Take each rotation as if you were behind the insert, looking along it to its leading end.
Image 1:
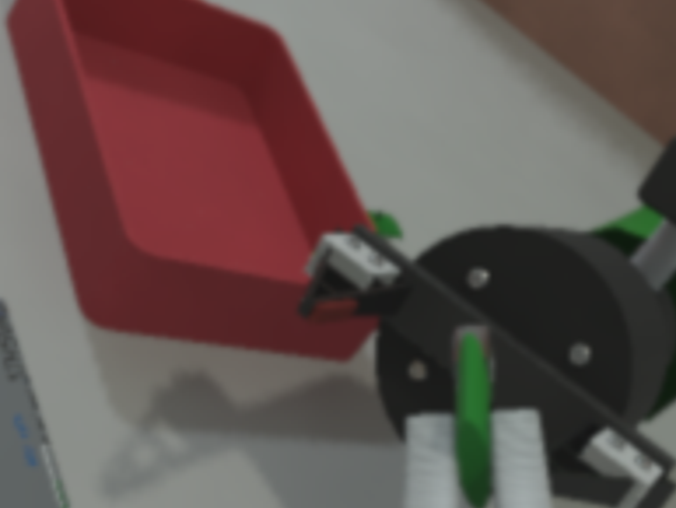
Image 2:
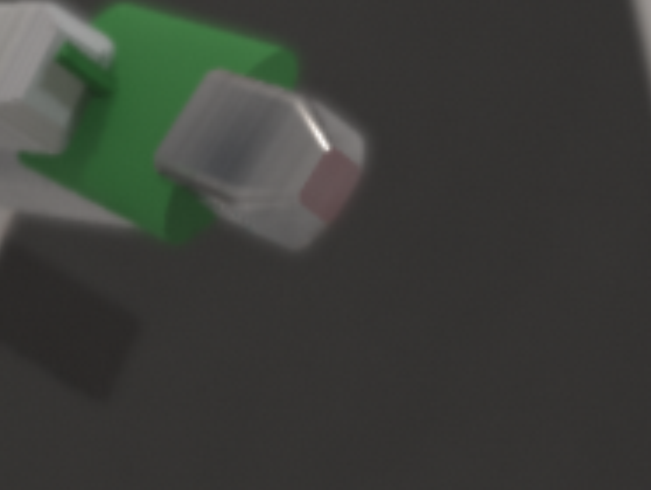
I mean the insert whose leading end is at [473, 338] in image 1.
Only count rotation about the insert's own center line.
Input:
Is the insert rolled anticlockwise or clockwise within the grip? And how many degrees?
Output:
anticlockwise, 4°
